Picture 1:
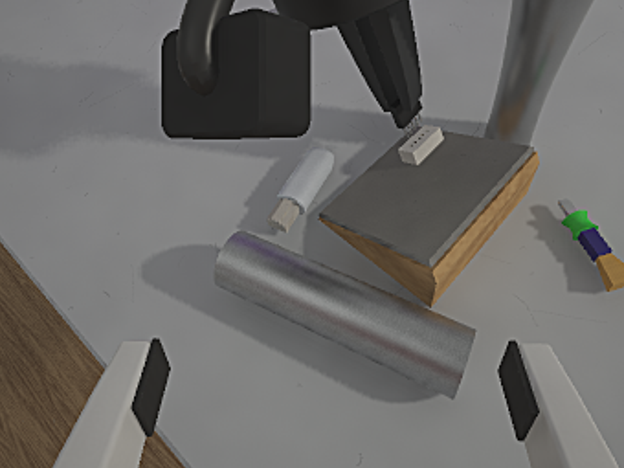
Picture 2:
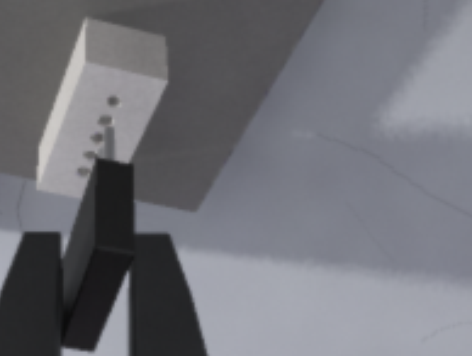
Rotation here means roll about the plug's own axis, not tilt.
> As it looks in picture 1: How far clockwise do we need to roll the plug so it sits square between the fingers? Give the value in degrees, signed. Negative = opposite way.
-13.4

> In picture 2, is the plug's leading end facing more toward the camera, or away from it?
away
